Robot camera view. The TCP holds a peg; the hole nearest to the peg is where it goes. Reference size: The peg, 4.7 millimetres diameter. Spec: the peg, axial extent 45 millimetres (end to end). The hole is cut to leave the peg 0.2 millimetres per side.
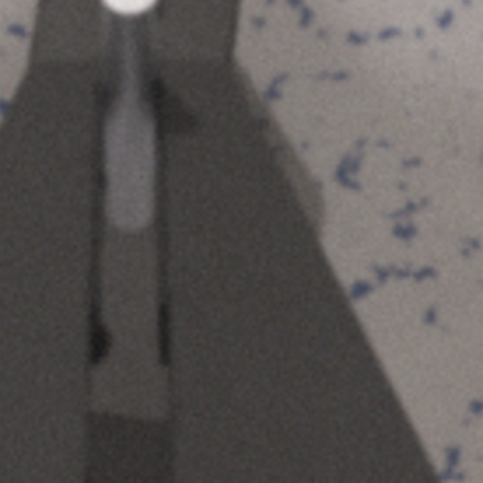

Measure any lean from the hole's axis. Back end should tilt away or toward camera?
toward
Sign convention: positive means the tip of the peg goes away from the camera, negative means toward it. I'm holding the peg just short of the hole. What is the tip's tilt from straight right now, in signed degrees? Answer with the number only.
-3
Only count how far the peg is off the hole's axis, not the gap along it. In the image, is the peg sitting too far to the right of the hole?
Yes
